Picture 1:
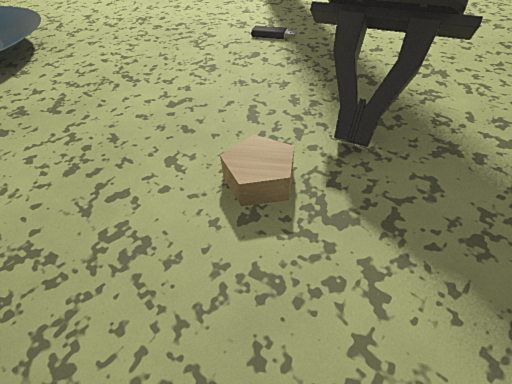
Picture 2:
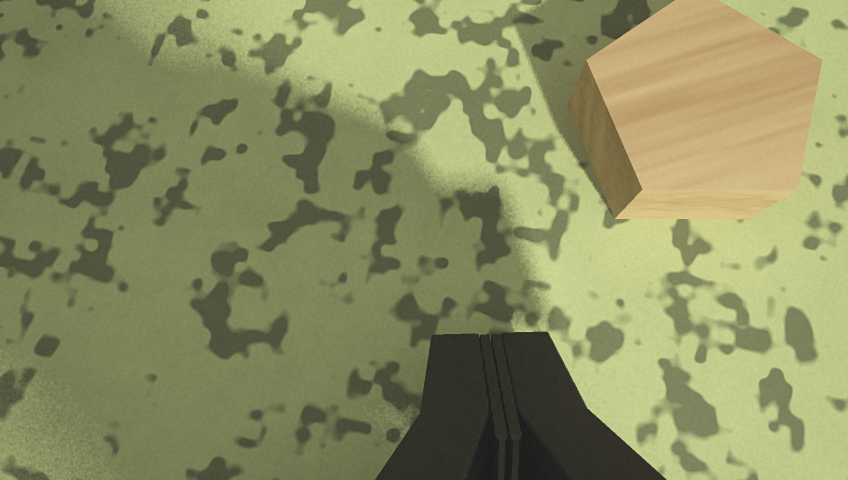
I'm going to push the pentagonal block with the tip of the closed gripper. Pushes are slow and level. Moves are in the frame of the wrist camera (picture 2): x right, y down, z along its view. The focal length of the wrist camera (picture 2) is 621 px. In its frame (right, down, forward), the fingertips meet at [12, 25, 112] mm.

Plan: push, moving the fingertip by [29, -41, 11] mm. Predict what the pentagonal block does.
It slides along with almost no turn.
